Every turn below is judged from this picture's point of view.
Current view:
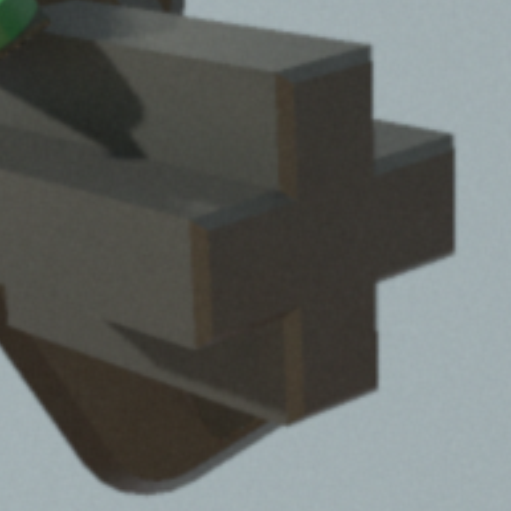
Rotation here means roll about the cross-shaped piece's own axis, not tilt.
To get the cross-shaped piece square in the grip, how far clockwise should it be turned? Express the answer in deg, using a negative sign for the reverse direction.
-27

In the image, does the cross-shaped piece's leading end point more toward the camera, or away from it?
toward
